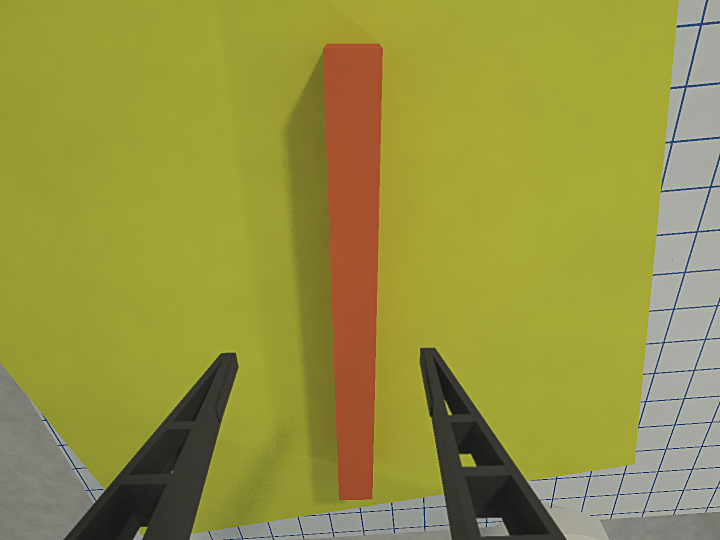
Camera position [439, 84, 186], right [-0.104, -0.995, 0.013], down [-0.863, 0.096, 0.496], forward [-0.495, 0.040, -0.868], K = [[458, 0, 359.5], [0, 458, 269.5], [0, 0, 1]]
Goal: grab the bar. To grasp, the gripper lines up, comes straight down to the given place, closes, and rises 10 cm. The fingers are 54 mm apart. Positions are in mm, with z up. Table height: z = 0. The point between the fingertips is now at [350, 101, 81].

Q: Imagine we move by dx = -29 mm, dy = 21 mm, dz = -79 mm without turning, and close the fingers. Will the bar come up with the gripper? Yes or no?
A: No

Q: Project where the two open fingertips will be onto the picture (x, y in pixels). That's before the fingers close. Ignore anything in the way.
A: [244, 300] and [357, 298]

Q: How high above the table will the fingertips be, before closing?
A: 2 mm

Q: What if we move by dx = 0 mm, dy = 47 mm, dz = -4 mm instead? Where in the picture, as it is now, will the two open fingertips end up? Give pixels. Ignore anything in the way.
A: [89, 364] and [264, 360]

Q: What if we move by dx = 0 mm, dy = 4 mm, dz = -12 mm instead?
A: [234, 334] and [403, 330]
